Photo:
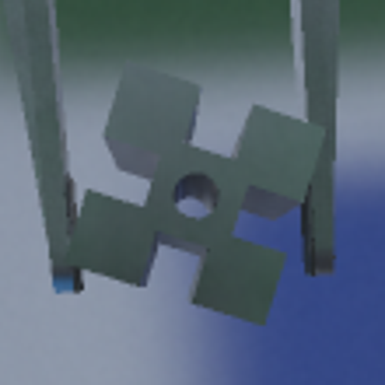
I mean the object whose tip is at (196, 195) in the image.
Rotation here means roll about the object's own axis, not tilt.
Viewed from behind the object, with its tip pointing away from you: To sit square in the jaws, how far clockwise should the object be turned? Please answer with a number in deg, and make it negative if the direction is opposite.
21.6

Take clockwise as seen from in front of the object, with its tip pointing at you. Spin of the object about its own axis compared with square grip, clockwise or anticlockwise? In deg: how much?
clockwise, 21.6 deg

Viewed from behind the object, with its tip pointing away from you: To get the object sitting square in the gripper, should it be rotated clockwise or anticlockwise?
clockwise

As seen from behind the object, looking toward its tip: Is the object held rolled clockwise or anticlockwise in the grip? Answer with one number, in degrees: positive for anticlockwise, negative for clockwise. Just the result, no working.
21.6
